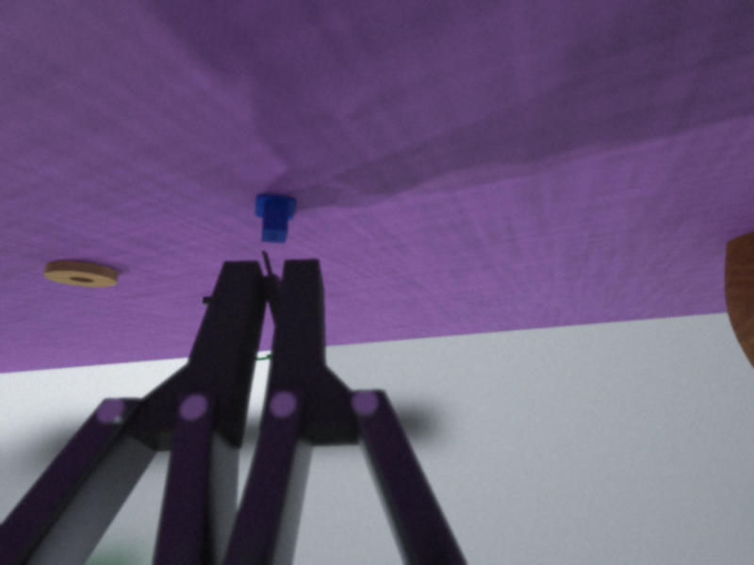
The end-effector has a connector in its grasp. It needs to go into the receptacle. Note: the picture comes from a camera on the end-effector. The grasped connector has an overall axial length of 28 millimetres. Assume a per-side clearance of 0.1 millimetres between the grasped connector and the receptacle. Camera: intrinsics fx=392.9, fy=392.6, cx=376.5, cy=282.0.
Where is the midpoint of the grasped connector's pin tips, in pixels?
(264, 251)

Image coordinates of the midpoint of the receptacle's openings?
(274, 236)

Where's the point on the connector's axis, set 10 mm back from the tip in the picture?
(273, 287)

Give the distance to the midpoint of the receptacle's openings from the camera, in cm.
10.9 cm

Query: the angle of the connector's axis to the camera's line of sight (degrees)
76

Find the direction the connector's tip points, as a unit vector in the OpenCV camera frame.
[-0.28, -0.96, 0.11]

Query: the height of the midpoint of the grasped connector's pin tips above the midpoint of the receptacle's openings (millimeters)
3.6

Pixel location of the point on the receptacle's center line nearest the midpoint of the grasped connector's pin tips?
(273, 249)

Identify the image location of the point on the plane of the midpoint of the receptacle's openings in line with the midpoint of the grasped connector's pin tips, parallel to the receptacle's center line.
(265, 239)

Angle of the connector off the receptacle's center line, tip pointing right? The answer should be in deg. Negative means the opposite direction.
-16

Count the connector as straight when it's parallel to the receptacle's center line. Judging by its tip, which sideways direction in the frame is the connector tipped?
Left

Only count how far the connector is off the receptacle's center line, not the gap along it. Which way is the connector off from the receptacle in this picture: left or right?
left

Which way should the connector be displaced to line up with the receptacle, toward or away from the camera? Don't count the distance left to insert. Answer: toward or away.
toward

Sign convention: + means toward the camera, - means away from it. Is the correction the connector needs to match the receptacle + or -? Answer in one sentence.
The correction is +.

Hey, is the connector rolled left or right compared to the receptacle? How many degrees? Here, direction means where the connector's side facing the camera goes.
Unclear from this view: somewhere between 42 degrees left and 5 degrees left. I'd look again from closer, or from another side.
